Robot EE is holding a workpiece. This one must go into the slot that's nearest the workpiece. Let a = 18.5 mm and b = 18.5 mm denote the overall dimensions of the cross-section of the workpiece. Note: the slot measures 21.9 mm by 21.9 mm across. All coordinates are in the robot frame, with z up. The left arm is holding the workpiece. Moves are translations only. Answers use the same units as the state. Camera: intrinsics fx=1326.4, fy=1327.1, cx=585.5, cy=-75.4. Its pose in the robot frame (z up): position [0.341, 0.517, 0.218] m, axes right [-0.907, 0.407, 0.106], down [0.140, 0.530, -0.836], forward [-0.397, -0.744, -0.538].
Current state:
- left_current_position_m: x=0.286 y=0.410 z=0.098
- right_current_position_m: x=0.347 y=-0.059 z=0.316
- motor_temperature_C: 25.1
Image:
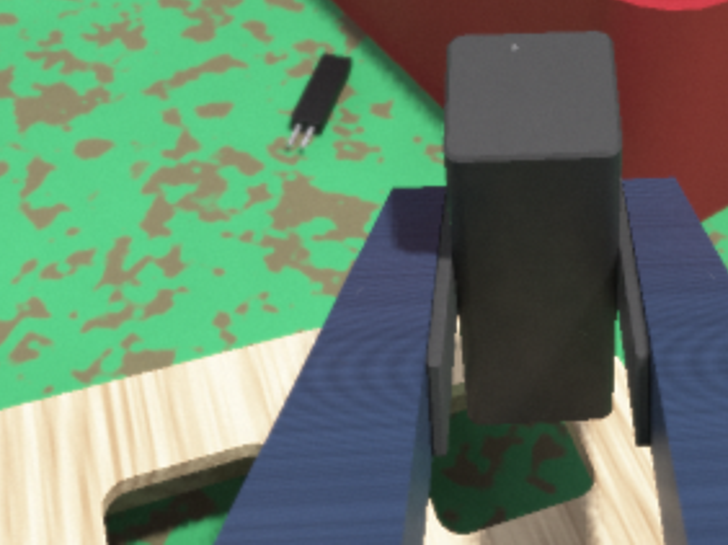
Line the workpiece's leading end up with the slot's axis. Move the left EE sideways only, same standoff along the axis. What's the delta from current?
x=0.006 y=0.002 z=0.000
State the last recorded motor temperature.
25.1 C
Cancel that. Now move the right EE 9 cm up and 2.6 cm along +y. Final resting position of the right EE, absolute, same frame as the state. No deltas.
x=0.347 y=-0.033 z=0.406
